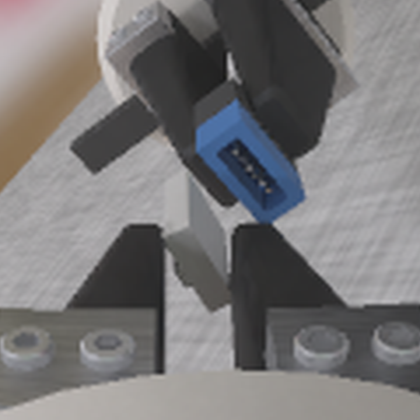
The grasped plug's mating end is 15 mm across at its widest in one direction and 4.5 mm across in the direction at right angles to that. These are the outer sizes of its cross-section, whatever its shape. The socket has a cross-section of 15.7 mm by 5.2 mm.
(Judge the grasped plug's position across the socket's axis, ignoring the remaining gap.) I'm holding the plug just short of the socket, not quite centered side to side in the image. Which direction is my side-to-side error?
Leftward.
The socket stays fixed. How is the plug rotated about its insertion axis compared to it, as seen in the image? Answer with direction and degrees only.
clockwise 9.7 degrees
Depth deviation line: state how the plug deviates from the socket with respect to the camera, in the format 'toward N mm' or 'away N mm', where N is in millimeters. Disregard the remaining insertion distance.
away 4.7 mm
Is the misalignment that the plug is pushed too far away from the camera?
Yes
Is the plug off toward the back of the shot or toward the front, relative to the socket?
Toward the back
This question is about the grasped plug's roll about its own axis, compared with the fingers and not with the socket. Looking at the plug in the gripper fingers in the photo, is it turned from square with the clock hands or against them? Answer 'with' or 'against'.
against
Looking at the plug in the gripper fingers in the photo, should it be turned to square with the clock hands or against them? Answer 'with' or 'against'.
with
